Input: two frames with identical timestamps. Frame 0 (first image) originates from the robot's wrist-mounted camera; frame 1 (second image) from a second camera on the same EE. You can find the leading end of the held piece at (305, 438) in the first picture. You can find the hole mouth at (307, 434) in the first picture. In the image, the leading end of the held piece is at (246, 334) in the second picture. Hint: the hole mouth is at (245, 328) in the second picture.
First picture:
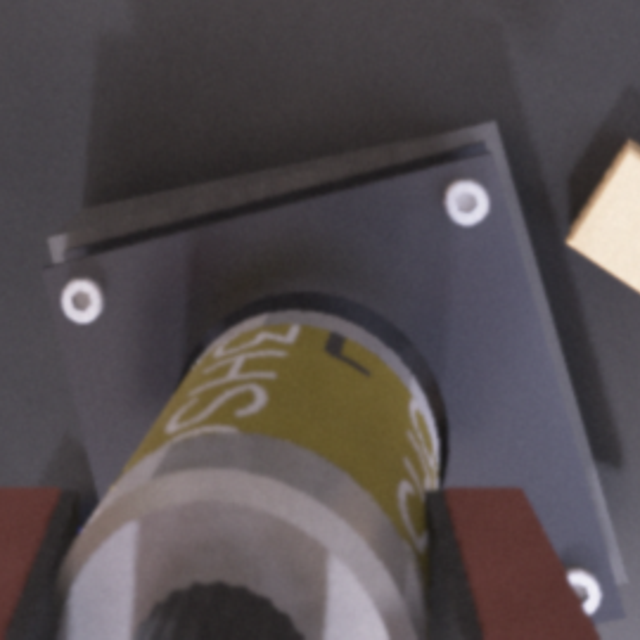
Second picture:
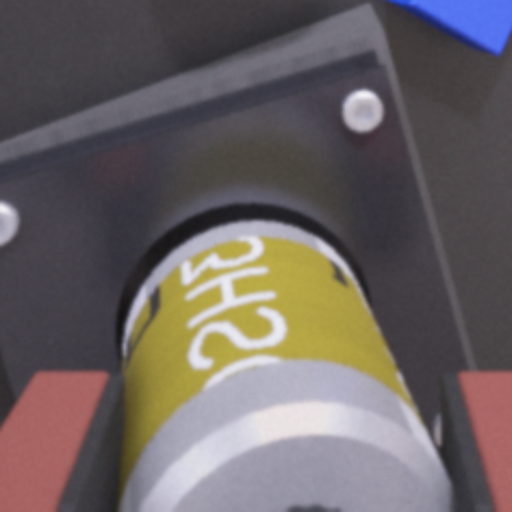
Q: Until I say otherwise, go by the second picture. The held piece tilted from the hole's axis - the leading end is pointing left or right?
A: Left
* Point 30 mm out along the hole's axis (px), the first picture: (287, 554)
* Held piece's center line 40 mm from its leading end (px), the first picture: (243, 621)
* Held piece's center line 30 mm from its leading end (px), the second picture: (273, 467)
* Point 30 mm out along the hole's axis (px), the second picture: (252, 463)
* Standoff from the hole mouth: 2 mm
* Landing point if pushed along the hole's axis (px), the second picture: (246, 329)
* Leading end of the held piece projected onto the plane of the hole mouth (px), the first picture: (306, 434)
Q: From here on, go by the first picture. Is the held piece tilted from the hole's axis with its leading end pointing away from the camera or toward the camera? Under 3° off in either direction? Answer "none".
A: none
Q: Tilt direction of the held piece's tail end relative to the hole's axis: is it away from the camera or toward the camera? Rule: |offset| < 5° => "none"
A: none
